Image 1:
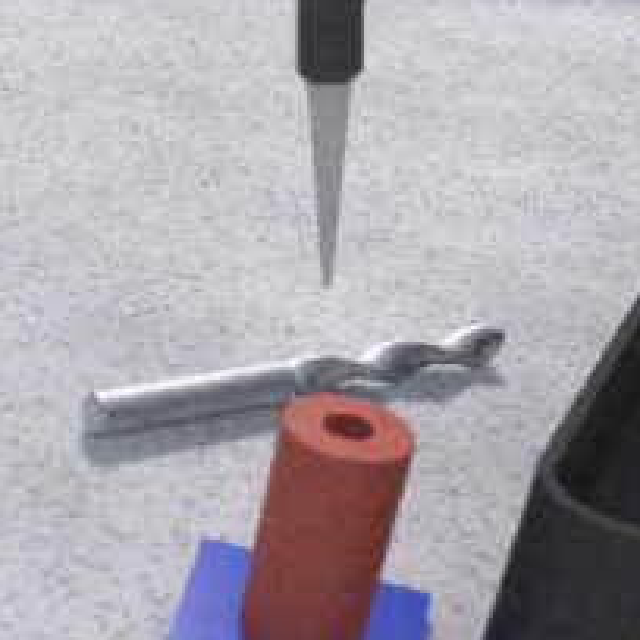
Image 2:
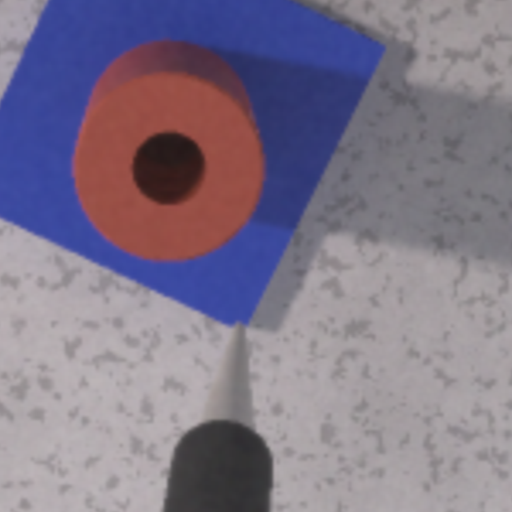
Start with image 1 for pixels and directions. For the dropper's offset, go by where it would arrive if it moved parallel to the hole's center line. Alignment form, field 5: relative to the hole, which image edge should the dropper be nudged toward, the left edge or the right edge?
Right edge
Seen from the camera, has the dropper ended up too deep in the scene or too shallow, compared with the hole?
Too shallow
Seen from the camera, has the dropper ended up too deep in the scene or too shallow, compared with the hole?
Too shallow
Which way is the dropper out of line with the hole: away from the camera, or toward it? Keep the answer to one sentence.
It is out of line toward the camera.
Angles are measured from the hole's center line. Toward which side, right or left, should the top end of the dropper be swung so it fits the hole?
right
